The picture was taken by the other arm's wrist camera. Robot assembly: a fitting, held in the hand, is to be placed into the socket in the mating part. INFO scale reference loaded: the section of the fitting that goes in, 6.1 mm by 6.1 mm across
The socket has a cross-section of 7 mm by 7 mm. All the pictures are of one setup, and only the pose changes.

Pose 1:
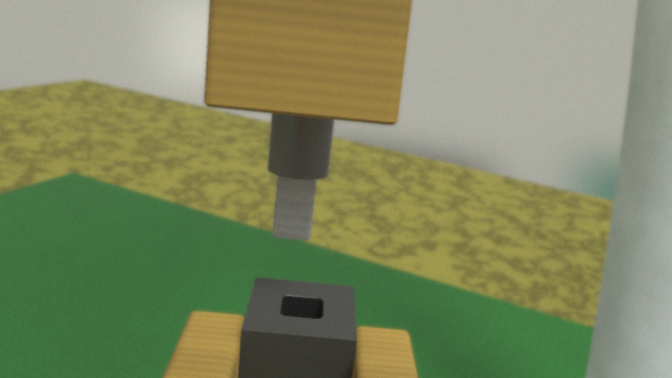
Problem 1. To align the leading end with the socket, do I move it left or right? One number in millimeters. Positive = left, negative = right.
-2.9

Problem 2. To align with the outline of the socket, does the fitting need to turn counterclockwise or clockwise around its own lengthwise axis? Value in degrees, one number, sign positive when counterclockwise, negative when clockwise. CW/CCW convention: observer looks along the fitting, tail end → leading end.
0

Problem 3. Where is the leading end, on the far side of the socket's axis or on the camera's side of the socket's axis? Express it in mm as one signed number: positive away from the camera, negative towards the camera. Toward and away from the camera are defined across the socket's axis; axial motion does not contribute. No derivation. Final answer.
0.0
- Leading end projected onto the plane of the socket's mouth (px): (285, 305)
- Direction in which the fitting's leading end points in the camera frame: [-0.11, 0.95, 0.30]

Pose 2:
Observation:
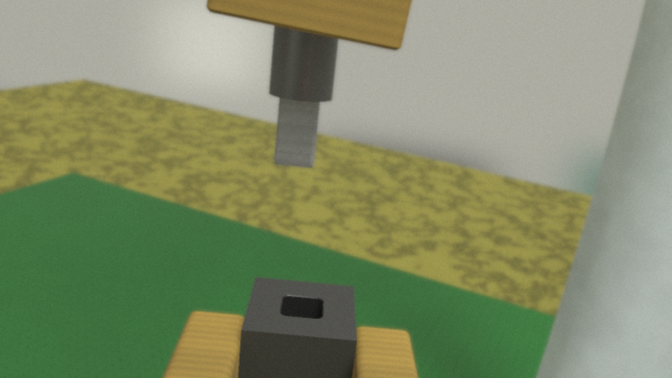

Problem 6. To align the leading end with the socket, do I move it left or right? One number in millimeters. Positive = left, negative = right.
-3.6

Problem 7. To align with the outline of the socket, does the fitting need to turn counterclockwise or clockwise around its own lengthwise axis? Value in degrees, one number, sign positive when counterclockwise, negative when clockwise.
0

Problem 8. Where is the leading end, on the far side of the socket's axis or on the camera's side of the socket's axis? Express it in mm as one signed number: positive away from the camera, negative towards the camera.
-0.1
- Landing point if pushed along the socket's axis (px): (281, 304)
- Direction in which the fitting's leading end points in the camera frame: [-0.11, 0.95, 0.30]

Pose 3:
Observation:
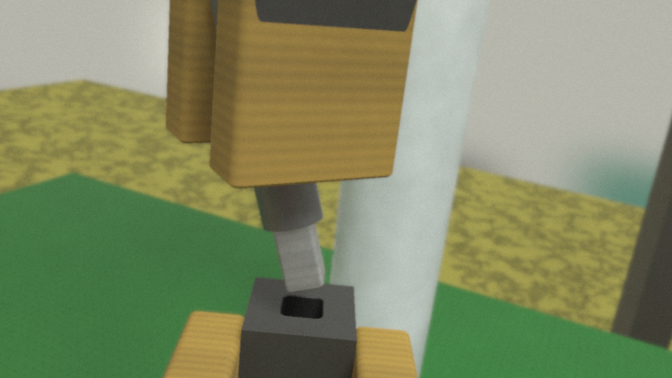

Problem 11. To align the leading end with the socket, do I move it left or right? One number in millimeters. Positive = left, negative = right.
+0.3

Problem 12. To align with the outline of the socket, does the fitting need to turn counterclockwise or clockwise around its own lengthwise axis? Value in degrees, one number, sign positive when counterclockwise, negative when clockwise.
+1

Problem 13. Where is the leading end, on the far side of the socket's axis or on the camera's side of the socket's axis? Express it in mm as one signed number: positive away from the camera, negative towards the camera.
-3.7
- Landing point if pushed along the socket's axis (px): (302, 317)
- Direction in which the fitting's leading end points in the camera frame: [0.19, 0.95, 0.25]

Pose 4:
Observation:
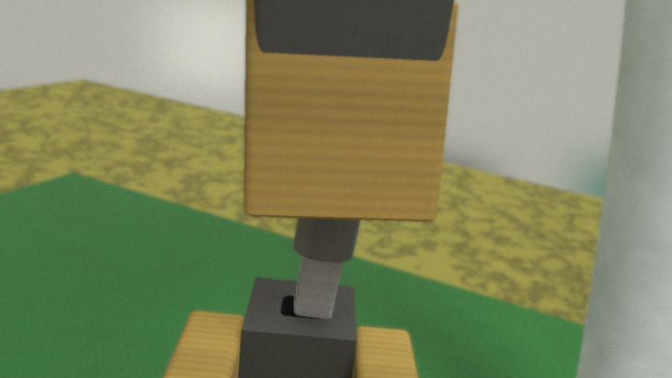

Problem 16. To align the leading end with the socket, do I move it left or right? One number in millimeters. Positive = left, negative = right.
+1.7

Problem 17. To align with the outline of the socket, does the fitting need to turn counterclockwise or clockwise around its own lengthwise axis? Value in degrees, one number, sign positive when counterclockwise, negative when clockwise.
-3

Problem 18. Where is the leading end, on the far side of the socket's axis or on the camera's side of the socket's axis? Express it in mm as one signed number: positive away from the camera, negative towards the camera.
-4.3
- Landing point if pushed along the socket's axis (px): (311, 320)
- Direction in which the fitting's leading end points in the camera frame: [-0.18, 0.93, 0.33]
